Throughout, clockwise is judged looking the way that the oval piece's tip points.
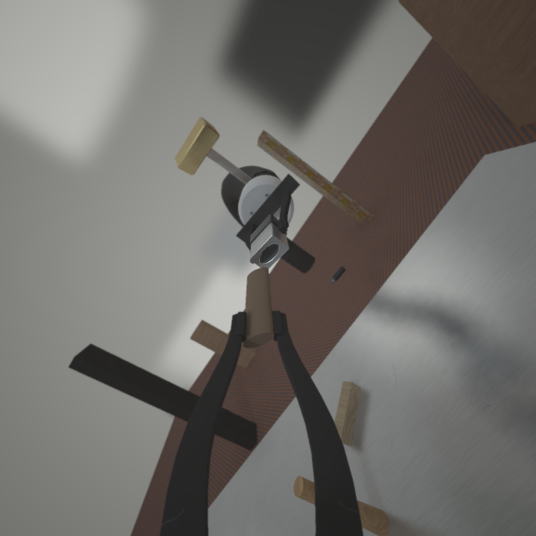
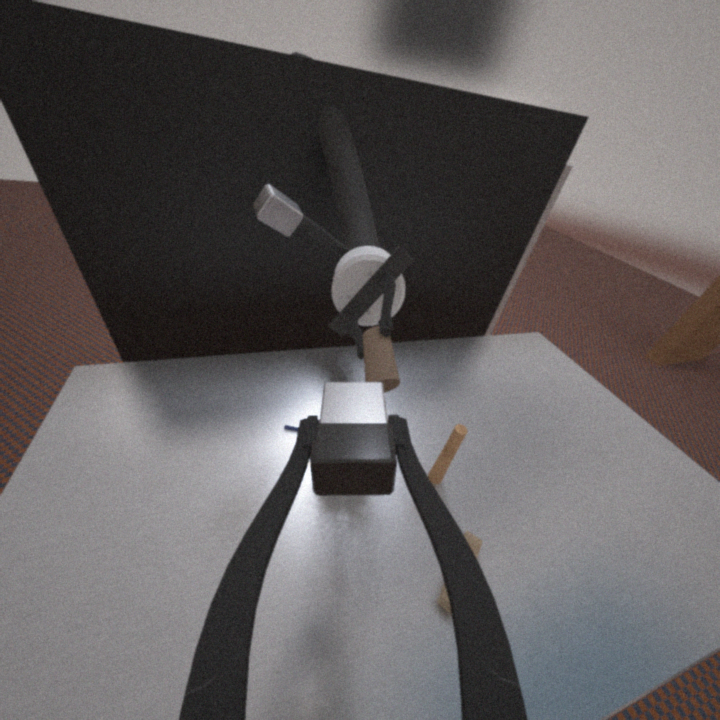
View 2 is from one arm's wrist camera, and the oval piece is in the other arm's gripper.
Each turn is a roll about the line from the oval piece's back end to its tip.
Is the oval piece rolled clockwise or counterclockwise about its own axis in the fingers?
counterclockwise
